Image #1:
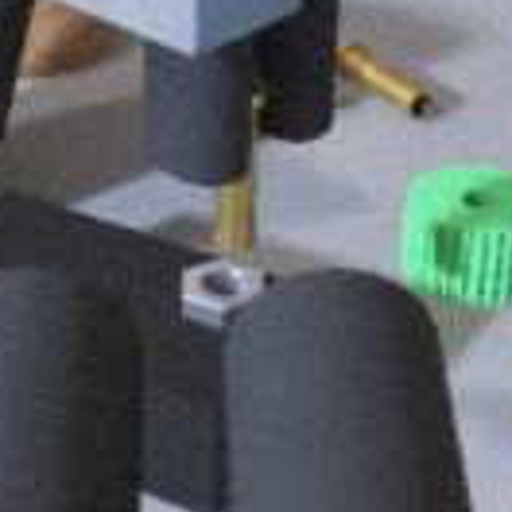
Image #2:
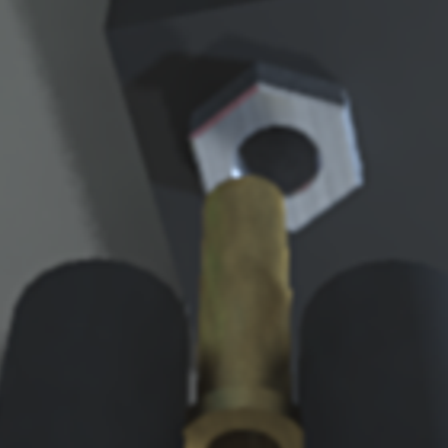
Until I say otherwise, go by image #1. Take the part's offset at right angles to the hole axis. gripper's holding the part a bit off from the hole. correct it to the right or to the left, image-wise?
to the left

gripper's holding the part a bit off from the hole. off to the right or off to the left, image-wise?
to the right

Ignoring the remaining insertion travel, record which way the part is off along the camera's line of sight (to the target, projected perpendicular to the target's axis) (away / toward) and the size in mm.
Away, 2 mm

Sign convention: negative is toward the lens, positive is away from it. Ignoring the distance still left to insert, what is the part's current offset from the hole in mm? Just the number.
2
